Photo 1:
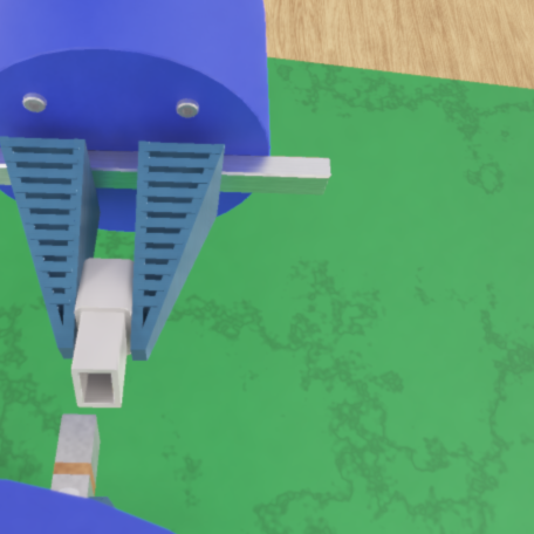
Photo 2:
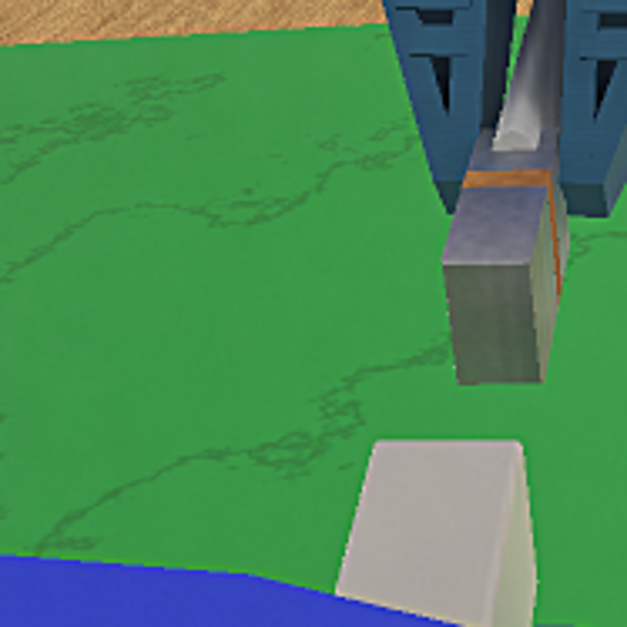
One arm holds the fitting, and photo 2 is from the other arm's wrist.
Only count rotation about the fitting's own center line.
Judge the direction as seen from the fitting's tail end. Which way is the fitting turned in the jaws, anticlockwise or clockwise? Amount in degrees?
3° clockwise
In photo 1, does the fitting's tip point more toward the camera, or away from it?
away
